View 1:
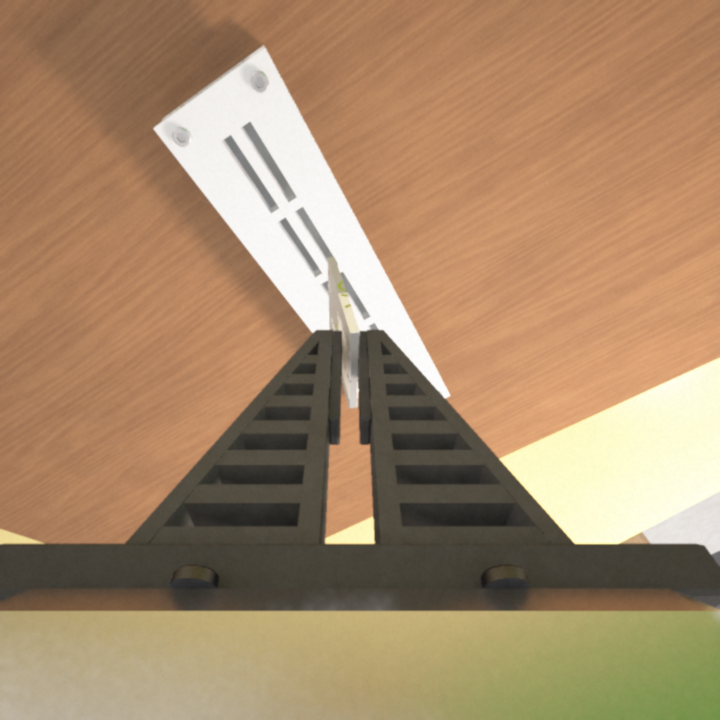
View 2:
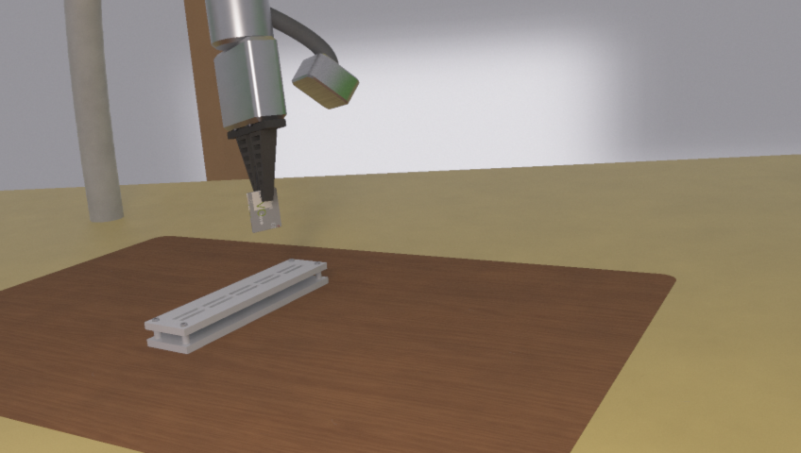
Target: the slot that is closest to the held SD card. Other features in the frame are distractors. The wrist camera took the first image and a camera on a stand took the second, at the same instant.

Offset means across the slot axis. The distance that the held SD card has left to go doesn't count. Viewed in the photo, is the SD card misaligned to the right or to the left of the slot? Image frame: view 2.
Right

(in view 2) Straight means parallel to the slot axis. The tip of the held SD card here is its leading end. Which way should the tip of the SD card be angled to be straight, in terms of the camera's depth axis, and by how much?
Toward the camera, 2°

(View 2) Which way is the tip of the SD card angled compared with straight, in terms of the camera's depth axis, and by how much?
Away from the camera, 2°

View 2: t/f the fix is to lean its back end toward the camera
false

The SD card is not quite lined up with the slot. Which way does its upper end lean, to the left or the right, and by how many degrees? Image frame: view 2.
To the left, 2°

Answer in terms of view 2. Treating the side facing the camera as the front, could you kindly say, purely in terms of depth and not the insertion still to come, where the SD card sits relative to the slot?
Behind it

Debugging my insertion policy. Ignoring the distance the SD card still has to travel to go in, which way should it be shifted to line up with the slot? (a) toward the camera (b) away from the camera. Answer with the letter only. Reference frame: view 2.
a
